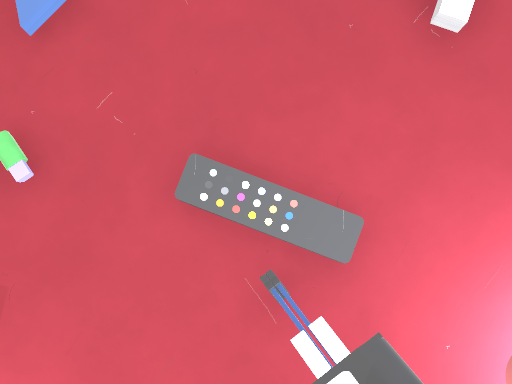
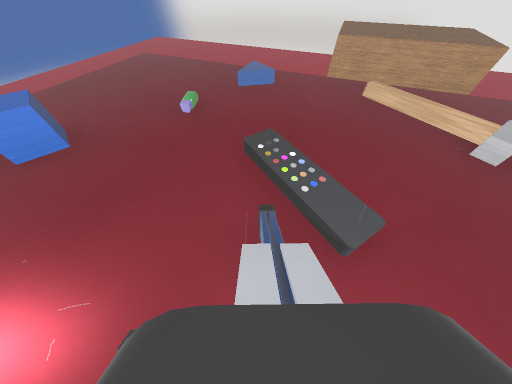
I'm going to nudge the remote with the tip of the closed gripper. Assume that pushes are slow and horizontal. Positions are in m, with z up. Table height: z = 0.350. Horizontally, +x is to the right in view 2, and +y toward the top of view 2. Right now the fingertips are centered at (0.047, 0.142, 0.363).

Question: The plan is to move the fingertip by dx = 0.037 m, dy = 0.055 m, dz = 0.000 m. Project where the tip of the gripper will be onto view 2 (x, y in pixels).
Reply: (298, 174)

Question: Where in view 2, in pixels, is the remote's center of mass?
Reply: (298, 177)

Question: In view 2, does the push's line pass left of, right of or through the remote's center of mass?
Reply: Through it

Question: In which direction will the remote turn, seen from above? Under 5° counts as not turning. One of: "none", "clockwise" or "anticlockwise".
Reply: none
